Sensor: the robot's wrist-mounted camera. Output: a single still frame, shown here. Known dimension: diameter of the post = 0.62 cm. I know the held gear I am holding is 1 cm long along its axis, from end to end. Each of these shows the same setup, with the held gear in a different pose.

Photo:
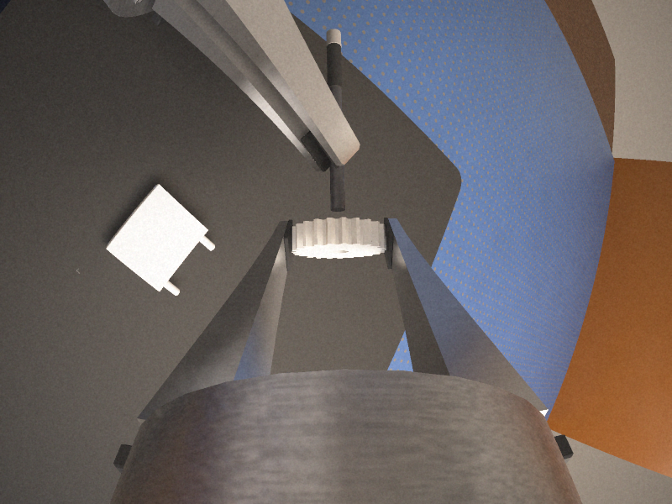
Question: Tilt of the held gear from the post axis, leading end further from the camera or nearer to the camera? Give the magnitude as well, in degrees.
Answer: 0°

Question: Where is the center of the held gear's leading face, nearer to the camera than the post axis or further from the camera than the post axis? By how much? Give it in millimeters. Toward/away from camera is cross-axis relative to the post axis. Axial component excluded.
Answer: 0.0 mm

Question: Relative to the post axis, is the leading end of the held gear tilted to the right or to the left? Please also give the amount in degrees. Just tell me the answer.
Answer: 0°
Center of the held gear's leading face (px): [338, 228]
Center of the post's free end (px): [337, 209]
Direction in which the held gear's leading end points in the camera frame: [-0.02, -0.99, 0.16]
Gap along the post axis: 8.4 mm

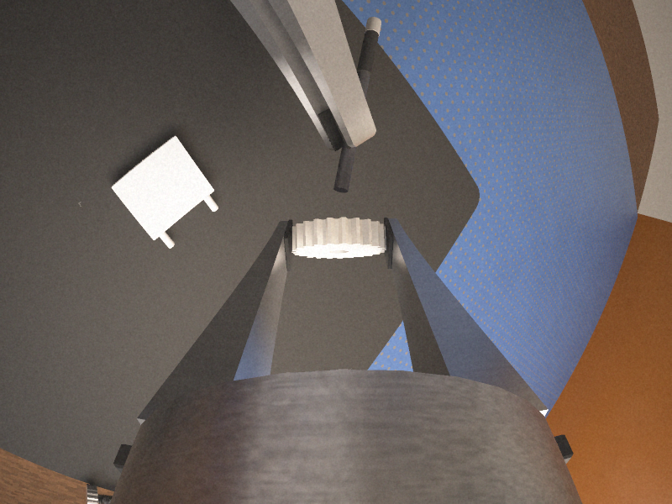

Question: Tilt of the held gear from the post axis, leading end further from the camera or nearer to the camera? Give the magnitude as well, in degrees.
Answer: 1° further

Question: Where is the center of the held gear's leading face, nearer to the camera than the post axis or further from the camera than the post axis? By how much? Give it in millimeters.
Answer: 4.1 mm further

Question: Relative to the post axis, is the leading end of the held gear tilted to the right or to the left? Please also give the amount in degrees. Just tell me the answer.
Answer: 12° left
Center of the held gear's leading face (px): [338, 228]
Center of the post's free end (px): [340, 190]
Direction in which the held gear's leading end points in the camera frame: [-0.02, -0.99, 0.16]
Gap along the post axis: 15.8 mm

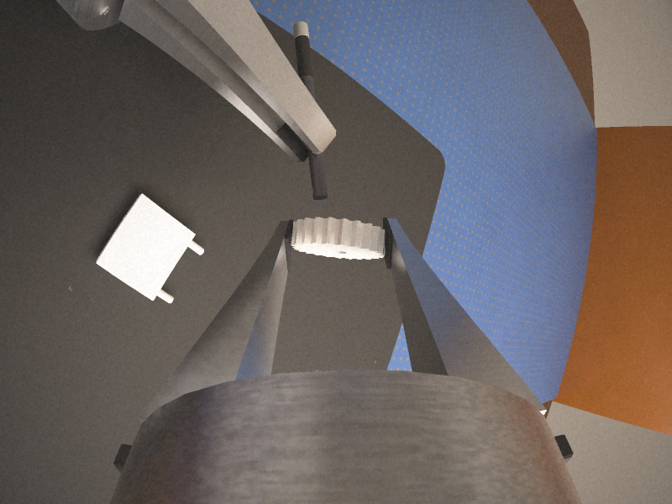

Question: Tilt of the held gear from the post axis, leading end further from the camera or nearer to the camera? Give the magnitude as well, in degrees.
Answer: 0°

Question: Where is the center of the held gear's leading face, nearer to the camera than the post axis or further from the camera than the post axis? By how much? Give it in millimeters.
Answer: 1.8 mm further

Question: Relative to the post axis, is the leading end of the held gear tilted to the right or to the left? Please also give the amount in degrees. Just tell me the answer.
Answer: 13° right
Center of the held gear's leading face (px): [339, 229]
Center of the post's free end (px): [320, 197]
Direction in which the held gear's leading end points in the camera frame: [0.10, -0.98, 0.14]
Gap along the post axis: 14.3 mm

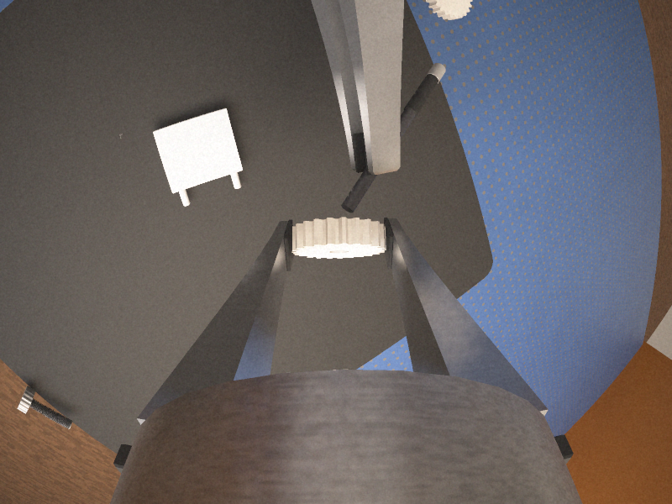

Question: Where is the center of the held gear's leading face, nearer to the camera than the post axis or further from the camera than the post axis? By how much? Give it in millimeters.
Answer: 4.5 mm nearer

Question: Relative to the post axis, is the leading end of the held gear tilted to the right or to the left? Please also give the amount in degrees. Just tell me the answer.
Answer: 33° left
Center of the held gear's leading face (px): [338, 228]
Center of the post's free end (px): [347, 208]
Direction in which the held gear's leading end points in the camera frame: [-0.02, -0.99, 0.16]
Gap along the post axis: 11.0 mm

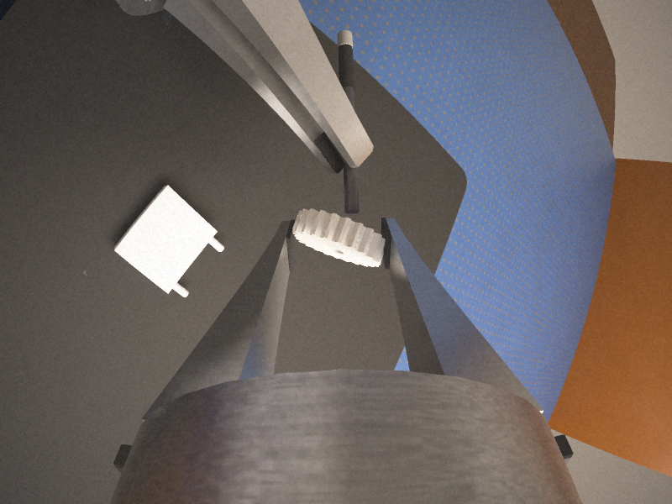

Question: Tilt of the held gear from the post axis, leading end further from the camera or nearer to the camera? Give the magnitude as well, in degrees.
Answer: 2° further

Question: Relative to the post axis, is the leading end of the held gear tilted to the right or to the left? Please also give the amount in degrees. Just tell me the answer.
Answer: 21° right
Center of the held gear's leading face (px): [342, 228]
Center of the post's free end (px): [351, 211]
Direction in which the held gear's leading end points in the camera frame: [0.34, -0.93, 0.16]
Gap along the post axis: 7.3 mm

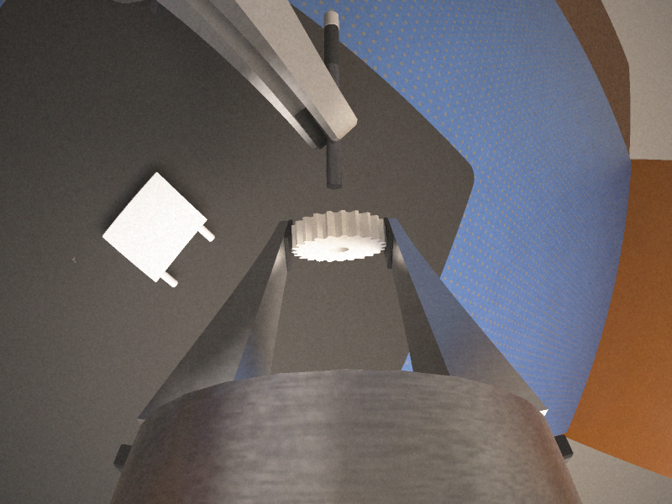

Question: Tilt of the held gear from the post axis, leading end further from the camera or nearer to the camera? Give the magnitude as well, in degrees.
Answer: 4° further

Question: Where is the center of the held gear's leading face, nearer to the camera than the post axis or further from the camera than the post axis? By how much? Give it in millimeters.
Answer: 11.8 mm further

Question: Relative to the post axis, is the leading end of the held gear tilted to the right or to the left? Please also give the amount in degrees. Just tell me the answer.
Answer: 2° left
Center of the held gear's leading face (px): [337, 227]
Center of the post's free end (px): [334, 186]
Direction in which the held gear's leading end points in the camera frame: [-0.06, -0.96, 0.26]
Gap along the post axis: 14.1 mm

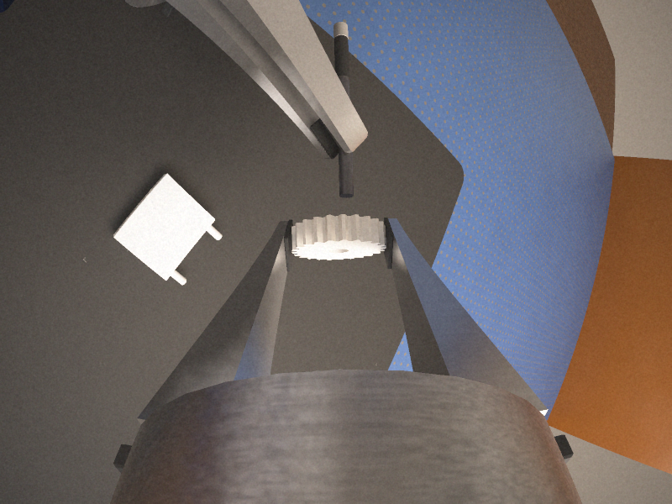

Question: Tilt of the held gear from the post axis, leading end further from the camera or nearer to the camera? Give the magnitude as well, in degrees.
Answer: 3° further

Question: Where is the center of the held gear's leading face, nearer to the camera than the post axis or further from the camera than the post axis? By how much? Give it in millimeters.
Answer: 1.1 mm nearer

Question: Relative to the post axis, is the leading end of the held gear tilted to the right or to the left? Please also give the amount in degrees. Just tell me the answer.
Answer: 1° left
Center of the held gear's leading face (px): [337, 228]
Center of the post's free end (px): [346, 195]
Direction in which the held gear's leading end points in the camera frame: [-0.05, -0.98, 0.20]
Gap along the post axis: 14.7 mm

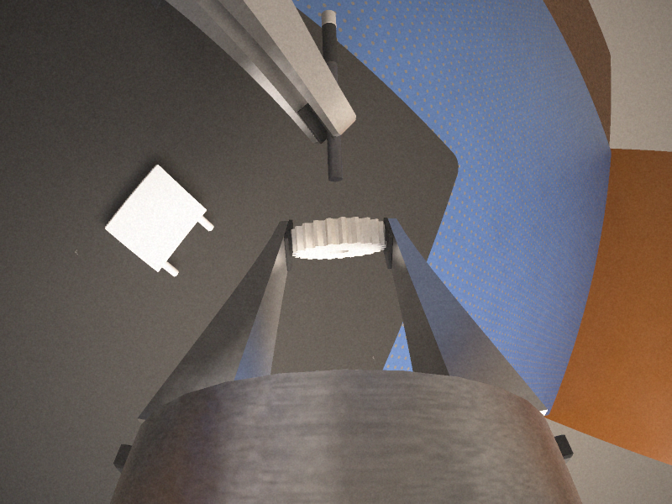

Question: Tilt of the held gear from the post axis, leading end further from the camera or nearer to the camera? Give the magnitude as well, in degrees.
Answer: 0°

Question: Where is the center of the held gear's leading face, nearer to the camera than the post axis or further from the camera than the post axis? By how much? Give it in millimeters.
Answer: 2.3 mm further

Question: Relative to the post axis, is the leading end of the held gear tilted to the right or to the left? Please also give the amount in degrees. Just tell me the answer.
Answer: 2° left
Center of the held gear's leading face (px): [337, 228]
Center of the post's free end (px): [335, 179]
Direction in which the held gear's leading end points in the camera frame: [-0.08, -0.98, 0.16]
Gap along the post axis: 21.6 mm
